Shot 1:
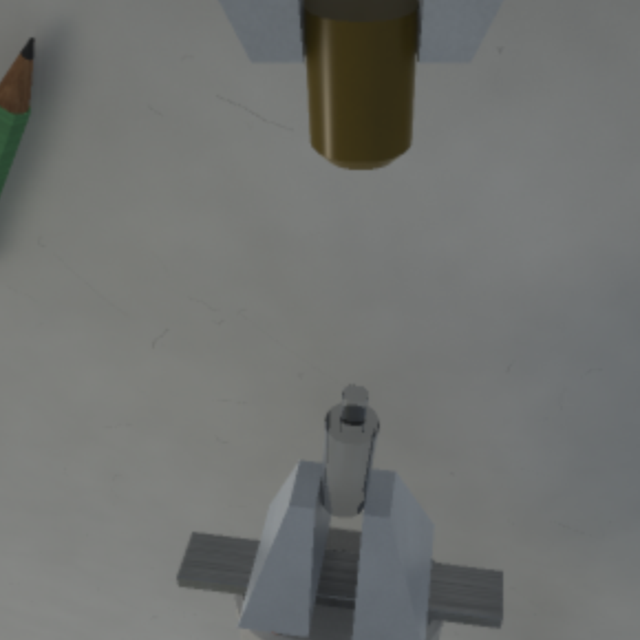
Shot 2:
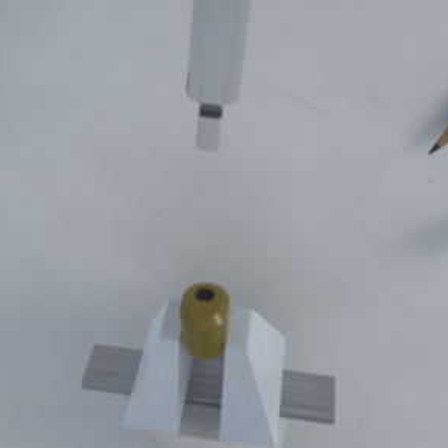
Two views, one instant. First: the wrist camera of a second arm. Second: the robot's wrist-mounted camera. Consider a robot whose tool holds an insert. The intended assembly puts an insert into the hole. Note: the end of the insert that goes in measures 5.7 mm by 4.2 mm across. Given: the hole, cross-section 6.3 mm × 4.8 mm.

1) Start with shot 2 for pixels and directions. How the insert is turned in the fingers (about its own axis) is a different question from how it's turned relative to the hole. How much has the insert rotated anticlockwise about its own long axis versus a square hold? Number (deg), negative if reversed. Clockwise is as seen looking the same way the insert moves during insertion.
-4

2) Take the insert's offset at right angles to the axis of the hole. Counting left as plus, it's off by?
-2.2 mm

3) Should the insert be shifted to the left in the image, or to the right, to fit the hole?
It should be shifted to the left.

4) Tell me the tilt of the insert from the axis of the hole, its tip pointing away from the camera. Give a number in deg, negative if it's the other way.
-15

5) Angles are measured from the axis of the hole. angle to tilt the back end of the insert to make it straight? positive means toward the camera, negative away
+15°

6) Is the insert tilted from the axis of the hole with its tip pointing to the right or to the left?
Left

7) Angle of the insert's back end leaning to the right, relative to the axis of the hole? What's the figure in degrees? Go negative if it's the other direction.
7

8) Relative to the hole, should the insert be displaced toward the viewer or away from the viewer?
Toward the viewer

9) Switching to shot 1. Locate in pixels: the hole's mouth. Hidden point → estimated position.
(362, 143)

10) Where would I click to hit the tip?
(355, 393)

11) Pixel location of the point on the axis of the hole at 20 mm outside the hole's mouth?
(362, 251)

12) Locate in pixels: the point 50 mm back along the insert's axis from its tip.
(344, 486)

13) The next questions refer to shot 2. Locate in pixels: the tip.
(207, 147)

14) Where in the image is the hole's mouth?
(204, 294)

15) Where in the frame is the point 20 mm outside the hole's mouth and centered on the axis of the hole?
(203, 256)

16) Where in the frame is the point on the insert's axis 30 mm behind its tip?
(219, 26)

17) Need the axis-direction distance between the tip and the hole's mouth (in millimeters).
58.6 mm

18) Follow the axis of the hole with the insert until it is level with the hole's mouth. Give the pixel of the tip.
(211, 284)

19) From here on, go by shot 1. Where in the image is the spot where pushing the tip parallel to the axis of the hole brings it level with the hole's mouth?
(353, 130)

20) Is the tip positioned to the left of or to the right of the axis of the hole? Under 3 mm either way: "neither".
neither

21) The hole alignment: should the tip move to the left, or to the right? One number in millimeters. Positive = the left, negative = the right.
-1.4
